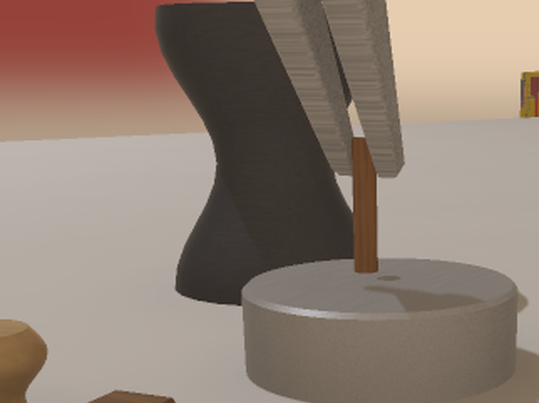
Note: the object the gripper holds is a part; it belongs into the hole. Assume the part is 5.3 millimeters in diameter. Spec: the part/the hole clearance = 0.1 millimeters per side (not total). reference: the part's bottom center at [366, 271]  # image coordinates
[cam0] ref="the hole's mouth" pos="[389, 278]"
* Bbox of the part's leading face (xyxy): [354, 268, 377, 273]
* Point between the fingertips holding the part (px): [369, 172]
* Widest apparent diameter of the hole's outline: 24 px
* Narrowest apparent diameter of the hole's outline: 5 px
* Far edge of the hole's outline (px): [389, 275]
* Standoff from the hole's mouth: 3.7 mm
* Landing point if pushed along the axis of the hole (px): [366, 287]
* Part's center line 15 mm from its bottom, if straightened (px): [364, 204]

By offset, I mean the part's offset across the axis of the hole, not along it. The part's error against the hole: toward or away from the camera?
Toward

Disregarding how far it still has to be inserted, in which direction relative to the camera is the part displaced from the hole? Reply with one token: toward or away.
toward

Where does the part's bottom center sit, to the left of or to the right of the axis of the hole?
Left

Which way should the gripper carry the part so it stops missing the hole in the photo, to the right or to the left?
It should carry it to the right.
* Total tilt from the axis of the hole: 0 deg
